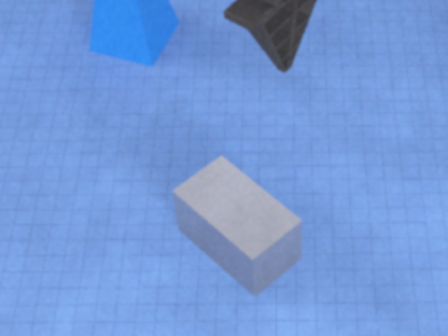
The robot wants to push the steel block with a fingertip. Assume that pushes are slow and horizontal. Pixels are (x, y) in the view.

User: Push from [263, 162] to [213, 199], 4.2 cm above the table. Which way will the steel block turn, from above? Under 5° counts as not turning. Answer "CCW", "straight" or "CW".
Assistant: CCW
